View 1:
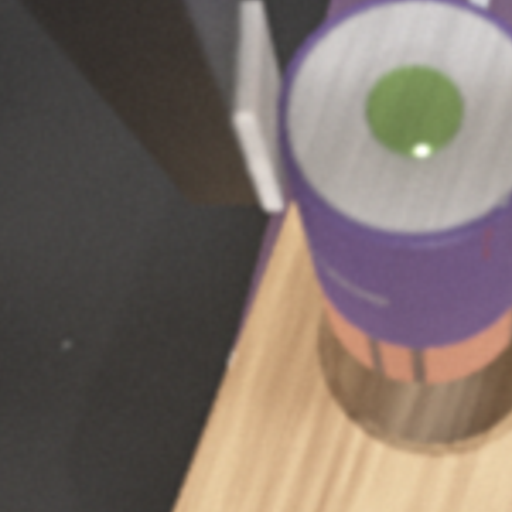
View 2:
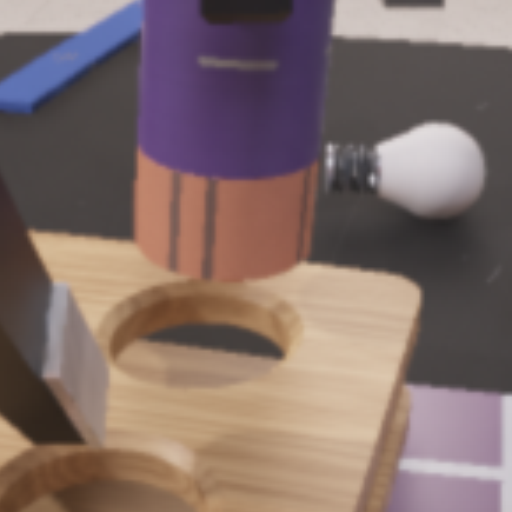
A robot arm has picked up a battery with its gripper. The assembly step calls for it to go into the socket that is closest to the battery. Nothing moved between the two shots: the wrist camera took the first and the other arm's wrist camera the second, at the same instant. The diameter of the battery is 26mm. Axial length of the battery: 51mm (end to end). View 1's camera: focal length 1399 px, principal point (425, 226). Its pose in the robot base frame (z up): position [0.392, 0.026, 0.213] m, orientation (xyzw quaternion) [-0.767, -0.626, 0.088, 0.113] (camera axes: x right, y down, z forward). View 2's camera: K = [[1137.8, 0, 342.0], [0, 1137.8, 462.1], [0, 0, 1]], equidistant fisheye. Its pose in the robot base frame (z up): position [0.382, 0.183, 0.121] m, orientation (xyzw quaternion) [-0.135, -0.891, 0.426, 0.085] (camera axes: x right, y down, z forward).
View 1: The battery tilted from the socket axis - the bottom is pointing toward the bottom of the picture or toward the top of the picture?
down
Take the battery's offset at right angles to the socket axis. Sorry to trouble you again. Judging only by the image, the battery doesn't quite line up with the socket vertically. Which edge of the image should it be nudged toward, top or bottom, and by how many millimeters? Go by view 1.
Bottom, 3.9 mm
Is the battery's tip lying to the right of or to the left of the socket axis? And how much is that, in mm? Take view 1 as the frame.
1.5 mm left
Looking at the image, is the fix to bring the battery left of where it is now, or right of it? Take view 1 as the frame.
The fix is to bring it right.
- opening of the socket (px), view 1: (436, 337)
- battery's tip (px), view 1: (426, 283)
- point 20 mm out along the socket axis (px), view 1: (438, 302)
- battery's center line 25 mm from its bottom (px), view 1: (421, 211)
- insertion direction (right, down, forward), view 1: [-0.01, 0.28, 0.96]
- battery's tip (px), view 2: (222, 243)
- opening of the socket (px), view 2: (199, 329)
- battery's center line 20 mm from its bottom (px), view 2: (231, 116)
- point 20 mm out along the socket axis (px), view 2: (195, 213)
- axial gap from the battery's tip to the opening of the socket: 14.2 mm
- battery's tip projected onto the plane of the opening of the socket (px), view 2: (224, 323)
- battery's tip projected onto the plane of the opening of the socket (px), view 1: (425, 308)
